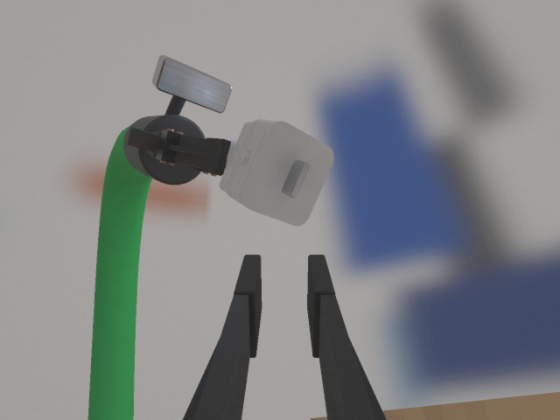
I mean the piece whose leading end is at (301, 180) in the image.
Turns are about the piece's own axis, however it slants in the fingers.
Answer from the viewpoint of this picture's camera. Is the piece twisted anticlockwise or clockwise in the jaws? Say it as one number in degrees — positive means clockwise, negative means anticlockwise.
7
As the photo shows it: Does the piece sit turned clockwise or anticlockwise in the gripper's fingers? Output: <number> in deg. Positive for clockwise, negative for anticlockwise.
7
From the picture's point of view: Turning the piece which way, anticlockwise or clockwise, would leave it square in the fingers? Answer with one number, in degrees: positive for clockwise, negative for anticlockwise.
-7
